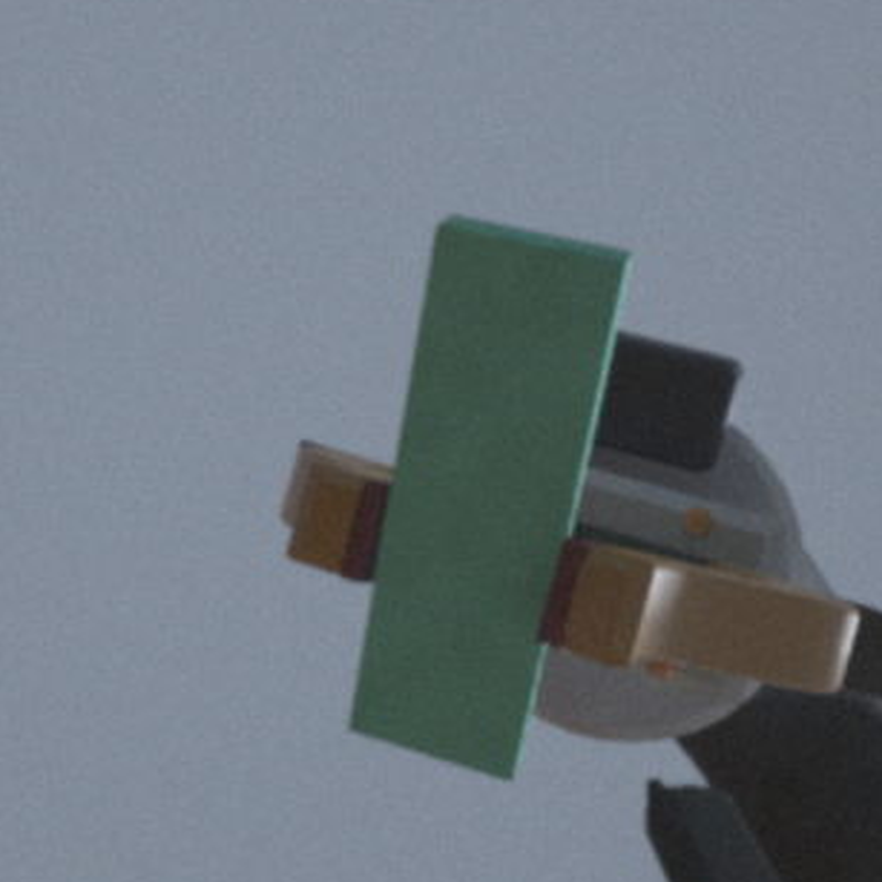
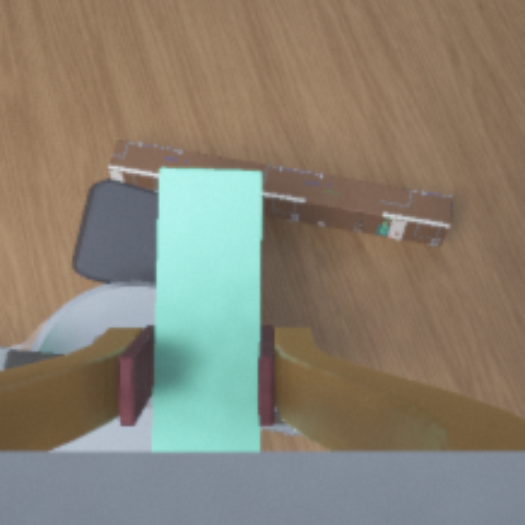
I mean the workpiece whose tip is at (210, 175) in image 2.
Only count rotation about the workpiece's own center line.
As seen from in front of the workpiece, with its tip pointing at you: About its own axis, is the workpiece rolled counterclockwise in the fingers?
Yes
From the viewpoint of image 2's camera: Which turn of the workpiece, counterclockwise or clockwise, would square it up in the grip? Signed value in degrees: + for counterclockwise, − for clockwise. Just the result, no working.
5
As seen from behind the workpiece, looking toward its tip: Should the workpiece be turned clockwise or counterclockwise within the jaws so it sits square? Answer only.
Counterclockwise
